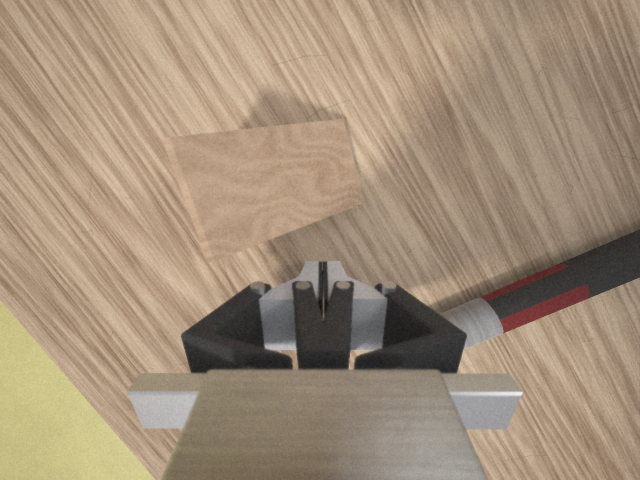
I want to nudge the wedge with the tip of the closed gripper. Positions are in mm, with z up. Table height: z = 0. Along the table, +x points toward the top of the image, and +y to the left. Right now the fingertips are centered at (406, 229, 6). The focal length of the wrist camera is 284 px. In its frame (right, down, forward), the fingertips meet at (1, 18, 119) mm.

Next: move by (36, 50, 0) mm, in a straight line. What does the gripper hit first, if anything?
The wedge

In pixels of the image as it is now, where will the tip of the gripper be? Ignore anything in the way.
(197, 196)
